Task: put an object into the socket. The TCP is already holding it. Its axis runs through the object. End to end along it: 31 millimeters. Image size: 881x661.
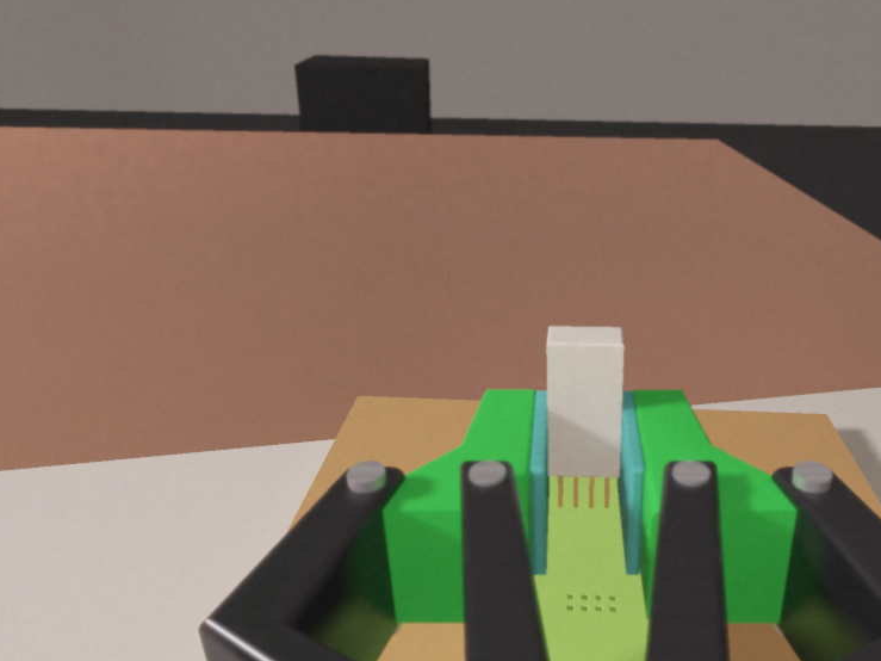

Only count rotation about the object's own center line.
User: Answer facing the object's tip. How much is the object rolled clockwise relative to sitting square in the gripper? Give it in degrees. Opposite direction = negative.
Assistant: -2

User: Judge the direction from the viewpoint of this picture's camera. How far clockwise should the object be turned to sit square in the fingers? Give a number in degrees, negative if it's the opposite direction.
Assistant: -2
